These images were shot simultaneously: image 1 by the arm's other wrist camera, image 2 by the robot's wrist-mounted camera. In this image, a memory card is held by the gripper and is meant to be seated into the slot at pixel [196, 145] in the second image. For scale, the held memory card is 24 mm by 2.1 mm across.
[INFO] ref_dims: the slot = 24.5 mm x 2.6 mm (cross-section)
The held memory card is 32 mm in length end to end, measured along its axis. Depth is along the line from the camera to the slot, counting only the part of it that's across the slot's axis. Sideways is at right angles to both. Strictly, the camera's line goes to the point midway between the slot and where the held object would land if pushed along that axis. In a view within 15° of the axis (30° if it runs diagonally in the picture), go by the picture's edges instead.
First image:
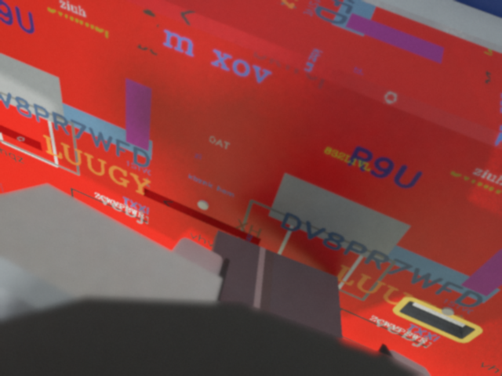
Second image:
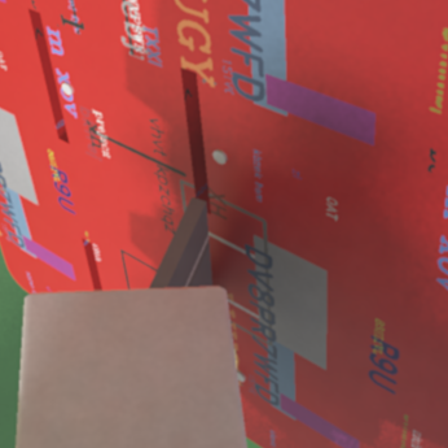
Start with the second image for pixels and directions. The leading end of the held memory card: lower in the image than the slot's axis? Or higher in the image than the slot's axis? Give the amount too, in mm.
10.7 mm lower
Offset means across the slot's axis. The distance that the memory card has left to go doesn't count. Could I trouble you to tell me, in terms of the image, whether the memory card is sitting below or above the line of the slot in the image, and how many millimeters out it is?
Below, 10.7 mm
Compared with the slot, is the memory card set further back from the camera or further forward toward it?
Further back
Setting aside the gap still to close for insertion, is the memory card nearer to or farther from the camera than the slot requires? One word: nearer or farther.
farther
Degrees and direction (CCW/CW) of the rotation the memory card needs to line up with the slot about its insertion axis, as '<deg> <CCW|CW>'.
9 CCW
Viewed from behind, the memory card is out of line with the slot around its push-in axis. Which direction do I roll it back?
Counterclockwise
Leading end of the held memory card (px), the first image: [276, 257]
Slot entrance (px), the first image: [201, 216]
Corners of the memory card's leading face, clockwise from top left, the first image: [218, 229], [337, 276], [332, 283], [214, 237]
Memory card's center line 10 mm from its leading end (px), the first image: [274, 298]
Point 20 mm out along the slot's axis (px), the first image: [150, 304]
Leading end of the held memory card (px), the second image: [203, 244]
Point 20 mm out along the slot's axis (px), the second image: [94, 232]
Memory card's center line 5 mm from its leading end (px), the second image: [190, 273]
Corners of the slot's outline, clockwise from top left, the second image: [180, 66], [196, 72], [211, 214], [196, 207]
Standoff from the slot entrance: 2.3 mm
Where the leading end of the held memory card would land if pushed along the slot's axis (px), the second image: [213, 234]
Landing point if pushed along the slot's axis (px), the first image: [280, 247]
